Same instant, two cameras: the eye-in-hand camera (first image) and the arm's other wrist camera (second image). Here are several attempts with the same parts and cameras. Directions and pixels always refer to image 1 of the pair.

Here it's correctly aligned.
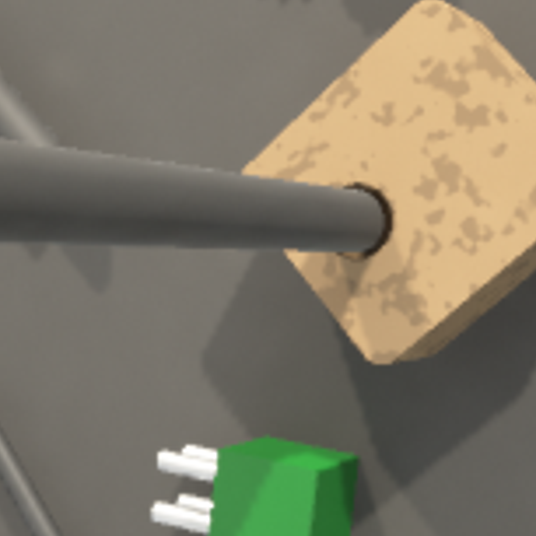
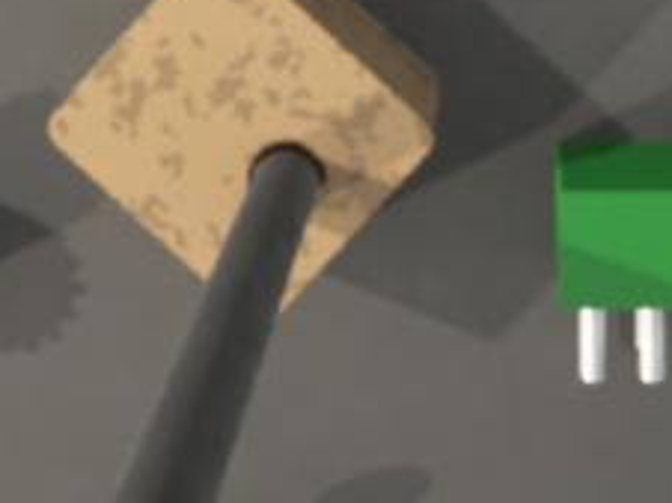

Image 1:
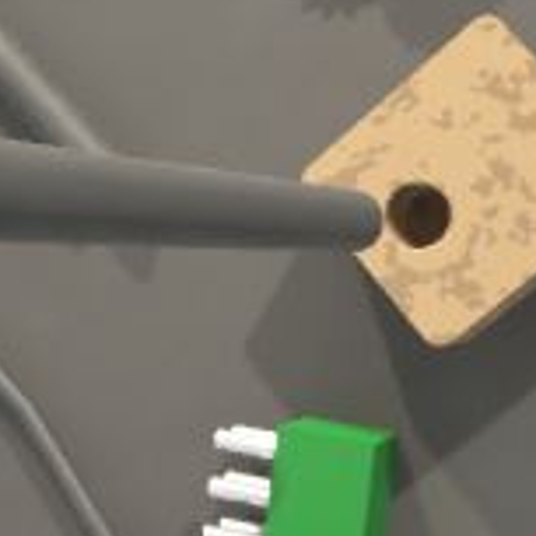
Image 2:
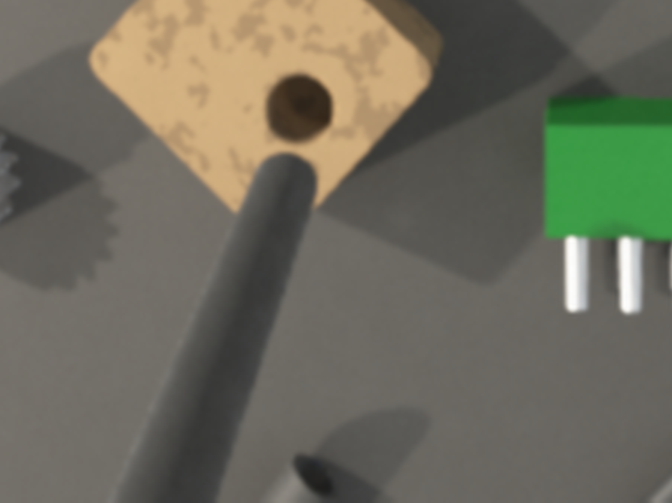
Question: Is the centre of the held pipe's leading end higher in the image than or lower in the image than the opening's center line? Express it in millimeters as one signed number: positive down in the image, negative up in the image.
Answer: 2.0
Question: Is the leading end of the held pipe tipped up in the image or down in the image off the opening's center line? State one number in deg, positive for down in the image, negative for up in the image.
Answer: -1
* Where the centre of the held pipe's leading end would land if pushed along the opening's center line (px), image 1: x=391, y=229
